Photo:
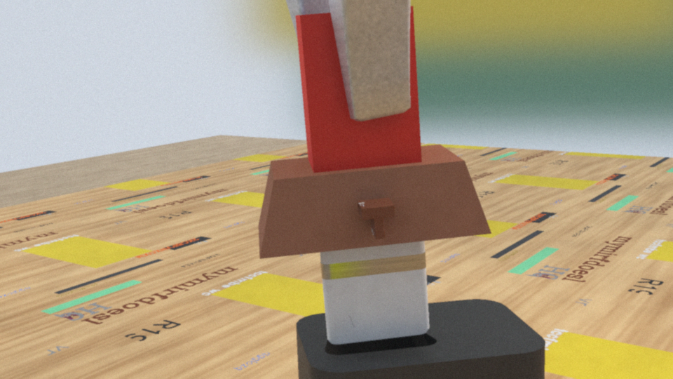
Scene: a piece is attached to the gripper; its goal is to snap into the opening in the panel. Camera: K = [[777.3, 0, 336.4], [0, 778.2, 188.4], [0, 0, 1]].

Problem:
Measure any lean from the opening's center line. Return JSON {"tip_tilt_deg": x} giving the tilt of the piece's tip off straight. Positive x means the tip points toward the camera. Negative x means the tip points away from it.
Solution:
{"tip_tilt_deg": -2}
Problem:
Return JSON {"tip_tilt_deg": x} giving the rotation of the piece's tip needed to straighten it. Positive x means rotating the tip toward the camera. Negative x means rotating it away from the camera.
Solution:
{"tip_tilt_deg": 2}
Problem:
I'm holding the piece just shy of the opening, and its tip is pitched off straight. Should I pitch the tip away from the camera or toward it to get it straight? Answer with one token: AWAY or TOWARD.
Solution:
TOWARD
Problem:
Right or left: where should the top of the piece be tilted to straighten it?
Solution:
right
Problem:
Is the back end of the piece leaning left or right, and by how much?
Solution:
Left, 3°
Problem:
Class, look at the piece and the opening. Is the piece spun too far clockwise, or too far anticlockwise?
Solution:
clockwise
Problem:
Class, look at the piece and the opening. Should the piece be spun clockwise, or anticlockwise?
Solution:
anticlockwise
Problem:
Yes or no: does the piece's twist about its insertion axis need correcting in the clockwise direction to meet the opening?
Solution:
No
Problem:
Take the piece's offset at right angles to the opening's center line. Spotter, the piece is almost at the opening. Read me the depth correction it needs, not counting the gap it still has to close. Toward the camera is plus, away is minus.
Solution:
-2 mm
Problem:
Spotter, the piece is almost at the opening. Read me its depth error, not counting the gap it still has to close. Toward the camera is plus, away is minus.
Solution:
+2 mm
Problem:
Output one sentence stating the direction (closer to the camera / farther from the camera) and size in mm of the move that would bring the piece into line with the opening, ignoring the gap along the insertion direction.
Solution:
Move it 2 mm farther from the camera.
